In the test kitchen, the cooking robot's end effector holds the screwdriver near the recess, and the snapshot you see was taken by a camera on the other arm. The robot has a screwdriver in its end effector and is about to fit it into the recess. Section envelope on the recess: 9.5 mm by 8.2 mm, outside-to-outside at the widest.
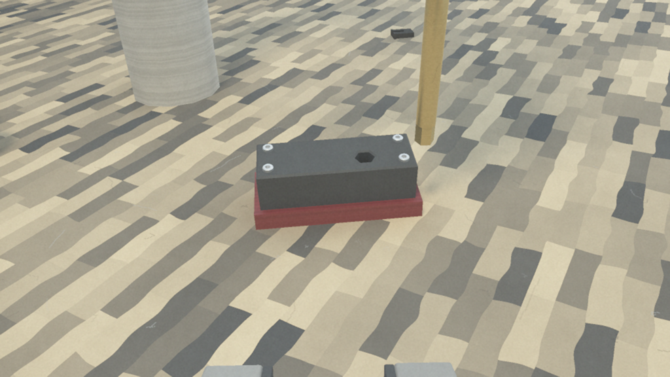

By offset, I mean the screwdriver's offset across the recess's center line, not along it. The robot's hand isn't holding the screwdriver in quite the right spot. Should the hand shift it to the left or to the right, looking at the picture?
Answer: It should shift it to the left.
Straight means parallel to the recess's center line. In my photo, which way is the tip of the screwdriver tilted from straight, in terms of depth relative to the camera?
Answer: Away from the camera
